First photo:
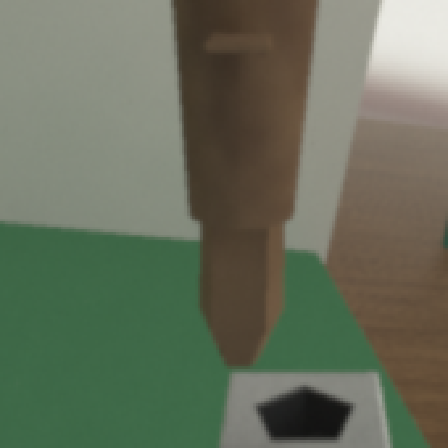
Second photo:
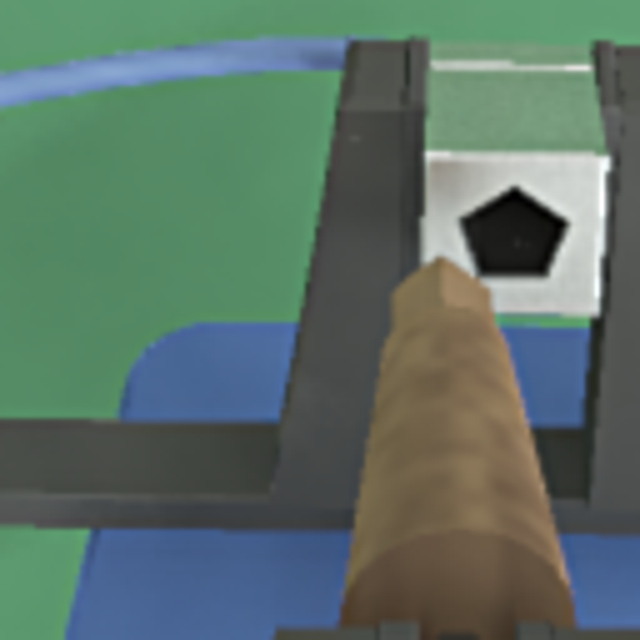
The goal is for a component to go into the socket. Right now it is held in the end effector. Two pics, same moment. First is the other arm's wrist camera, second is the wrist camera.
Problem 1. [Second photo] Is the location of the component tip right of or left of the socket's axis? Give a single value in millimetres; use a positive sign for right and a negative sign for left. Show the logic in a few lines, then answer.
Tip at (441, 273), socket at (513, 237)
Gap along the axis ≈ 6.2 mm
Pushed straight in, it lands at (442, 235)
Its miss has a component of 71.0 px left
Scale that way ≈ 10.72 px/mm
Offset = 71.0 / 10.72 = 6.6 mm
So: -6.6

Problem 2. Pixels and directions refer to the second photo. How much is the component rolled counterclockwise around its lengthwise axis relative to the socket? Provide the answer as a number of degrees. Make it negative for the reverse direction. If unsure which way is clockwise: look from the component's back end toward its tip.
1

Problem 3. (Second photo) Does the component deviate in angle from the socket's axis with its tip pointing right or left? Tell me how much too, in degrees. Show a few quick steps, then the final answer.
Tip at (441, 273)
30 mm back along its center line: (450, 499)
If it were straight, that would be at (434, 513)
The difference has a component of 16.0 px right
At about 13.87 px/mm, that's 16.0 / 13.87 = 1.2 mm
Its back end leans asin(1.2 / 30) = 2° that way, so its tip points left
So: 2° left

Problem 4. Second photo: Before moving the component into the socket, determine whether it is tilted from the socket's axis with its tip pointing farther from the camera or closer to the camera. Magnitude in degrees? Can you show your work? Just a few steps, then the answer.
If it were straight, the component would be seen about 34° from end-on
It's seen about 32° from end-on
Its back end leans 34 - 32 = 2° closer to the camera, so its tip points farther from the camera
So: 2° farther

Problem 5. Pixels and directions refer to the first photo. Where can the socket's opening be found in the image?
(304, 414)

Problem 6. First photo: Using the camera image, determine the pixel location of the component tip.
(239, 360)

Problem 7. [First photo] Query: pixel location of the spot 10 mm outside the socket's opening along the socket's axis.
(304, 326)

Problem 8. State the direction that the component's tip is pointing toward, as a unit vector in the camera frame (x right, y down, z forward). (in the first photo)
[-0.03, 0.98, 0.18]

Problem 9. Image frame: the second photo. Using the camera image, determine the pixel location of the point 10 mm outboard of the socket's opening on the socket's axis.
(516, 301)

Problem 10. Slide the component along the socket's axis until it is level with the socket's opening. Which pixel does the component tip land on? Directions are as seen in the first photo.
(240, 414)

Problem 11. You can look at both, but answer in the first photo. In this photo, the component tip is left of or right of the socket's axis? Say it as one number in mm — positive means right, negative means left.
-6.6

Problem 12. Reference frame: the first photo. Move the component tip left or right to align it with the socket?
right
